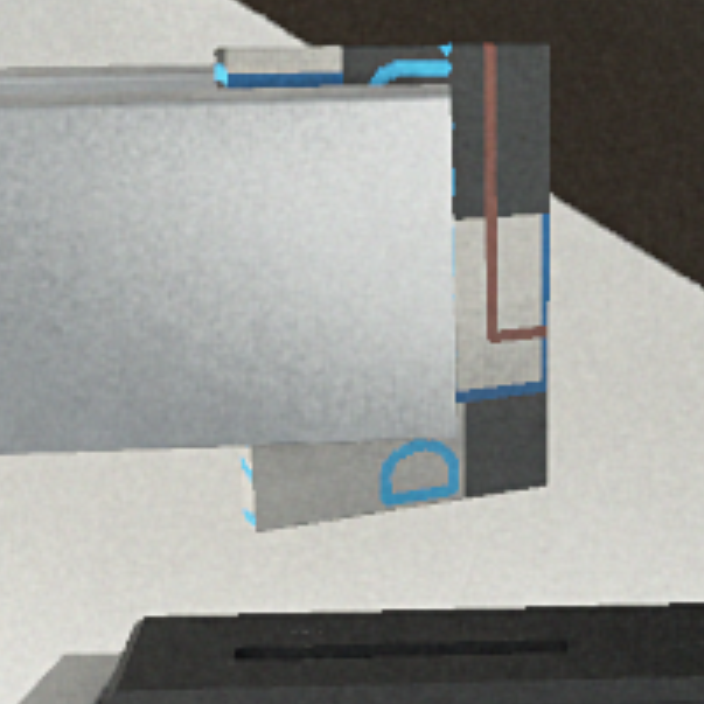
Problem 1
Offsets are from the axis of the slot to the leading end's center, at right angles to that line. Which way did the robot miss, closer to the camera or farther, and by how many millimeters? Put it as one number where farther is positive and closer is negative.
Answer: +6.8 mm
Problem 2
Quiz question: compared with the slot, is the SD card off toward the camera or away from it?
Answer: Away from it
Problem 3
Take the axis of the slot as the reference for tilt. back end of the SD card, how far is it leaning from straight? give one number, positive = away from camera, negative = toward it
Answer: +3.1°
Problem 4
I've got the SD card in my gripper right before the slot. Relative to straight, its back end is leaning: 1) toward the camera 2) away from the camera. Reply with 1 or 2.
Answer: 2
